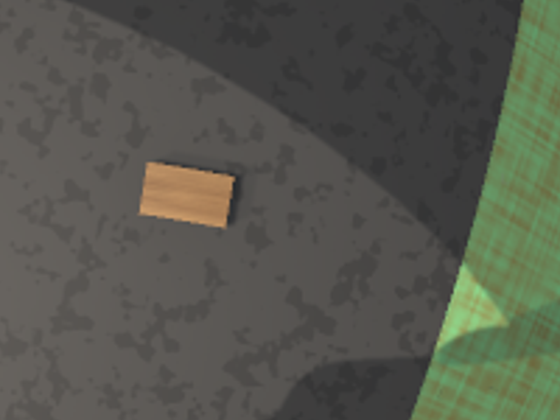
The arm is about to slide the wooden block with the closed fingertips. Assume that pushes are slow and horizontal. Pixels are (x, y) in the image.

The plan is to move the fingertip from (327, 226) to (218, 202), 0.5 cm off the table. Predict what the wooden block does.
It slides along with almost no turn.
